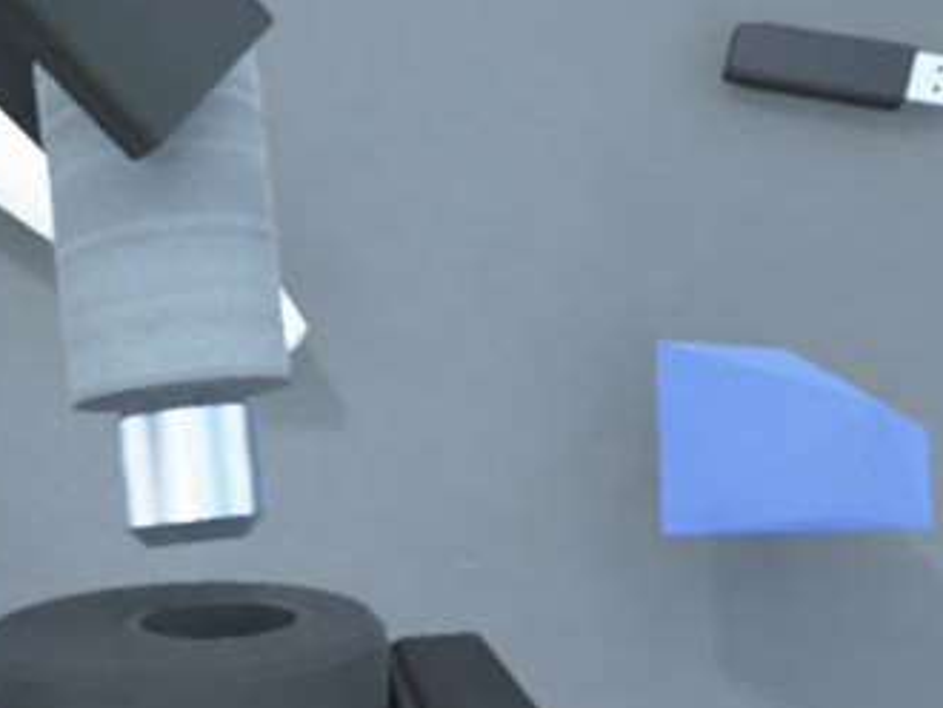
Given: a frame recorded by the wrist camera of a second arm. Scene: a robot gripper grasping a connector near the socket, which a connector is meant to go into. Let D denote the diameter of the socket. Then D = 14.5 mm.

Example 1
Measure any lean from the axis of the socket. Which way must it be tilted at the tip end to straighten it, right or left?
left

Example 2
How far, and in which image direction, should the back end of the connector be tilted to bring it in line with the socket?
4° to the right

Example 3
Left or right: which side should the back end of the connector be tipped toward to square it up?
Right

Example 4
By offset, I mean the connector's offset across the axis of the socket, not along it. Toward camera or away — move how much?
5.7 mm toward the camera.

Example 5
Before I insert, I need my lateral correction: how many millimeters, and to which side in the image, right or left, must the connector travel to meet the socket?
1.6 mm, right

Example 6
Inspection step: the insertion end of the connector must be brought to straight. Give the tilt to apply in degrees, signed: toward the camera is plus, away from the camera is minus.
-10°

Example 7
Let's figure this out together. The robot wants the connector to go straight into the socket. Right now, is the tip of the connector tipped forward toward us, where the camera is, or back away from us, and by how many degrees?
Forward toward us, 10 degrees.
